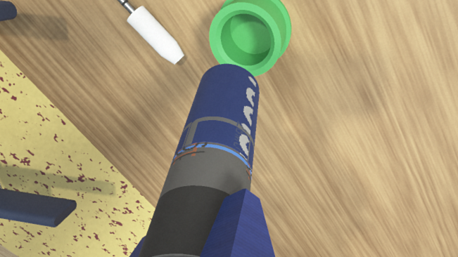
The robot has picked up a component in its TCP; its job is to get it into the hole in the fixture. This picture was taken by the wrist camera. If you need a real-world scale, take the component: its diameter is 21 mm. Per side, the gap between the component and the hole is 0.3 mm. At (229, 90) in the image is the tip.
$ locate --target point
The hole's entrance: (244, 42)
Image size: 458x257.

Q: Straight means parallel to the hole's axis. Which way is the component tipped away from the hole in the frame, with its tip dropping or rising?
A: rising
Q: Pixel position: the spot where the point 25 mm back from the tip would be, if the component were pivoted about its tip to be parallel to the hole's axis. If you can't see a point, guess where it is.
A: (207, 125)
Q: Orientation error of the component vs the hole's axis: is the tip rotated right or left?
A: Left
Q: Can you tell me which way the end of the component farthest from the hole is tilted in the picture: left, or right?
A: Right
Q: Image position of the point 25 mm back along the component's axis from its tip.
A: (219, 135)
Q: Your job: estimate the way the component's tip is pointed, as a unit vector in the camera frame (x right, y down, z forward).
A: [0.02, -0.68, 0.73]
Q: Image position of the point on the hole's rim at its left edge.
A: (219, 40)
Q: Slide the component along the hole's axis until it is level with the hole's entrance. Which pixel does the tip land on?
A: (248, 60)
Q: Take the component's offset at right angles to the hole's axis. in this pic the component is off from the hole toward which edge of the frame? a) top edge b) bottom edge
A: b
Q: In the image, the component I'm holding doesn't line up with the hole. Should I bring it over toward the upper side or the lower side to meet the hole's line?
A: upper
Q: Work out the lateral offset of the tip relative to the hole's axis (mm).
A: 8.0
